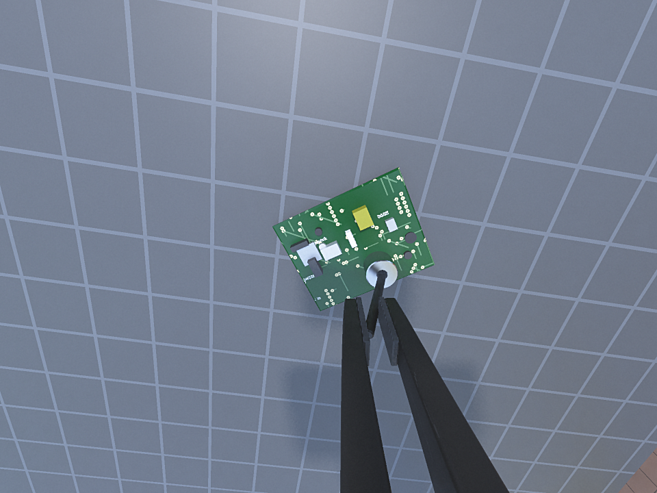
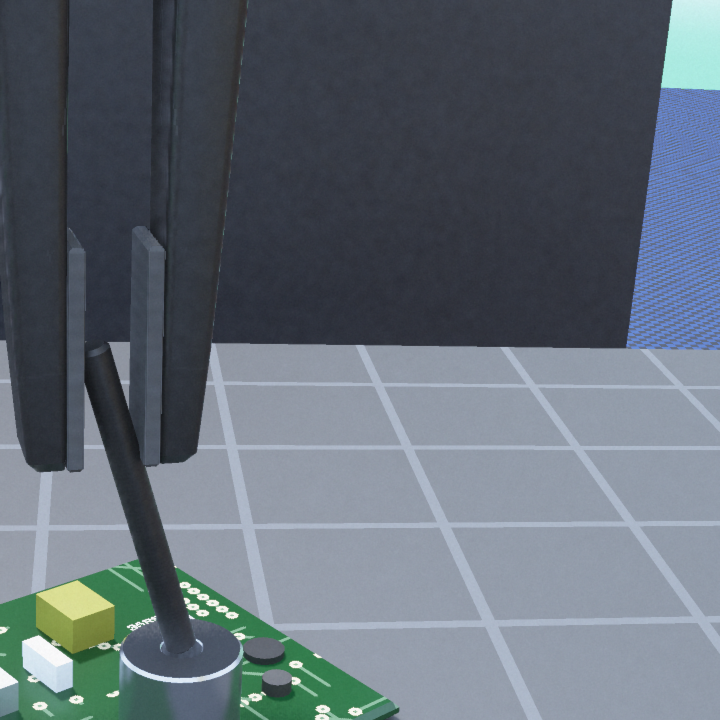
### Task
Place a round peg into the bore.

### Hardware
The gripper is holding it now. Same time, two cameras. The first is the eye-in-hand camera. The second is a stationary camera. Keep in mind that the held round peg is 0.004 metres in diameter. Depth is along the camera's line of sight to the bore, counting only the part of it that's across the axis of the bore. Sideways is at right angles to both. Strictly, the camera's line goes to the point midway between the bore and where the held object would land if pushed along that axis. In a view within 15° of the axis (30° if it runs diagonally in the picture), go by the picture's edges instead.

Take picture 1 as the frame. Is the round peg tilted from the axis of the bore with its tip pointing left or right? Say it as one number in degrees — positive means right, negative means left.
+16
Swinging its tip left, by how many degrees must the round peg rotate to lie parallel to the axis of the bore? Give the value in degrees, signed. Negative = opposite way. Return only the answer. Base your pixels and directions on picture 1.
+16
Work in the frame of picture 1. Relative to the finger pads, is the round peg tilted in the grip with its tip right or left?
right
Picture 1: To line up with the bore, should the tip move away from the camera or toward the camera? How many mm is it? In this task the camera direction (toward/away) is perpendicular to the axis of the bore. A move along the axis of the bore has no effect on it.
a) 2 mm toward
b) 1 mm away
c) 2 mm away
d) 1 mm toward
d
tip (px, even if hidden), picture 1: (381, 276)
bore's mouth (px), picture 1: (382, 274)
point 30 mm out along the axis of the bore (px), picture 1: (395, 309)
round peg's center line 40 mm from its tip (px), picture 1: (369, 328)
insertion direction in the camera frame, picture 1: [0.00, -0.36, 0.93]
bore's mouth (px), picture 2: (181, 647)
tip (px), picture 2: (181, 646)
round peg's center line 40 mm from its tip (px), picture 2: (99, 372)
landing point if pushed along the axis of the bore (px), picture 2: (181, 650)
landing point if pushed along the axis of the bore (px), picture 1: (381, 276)
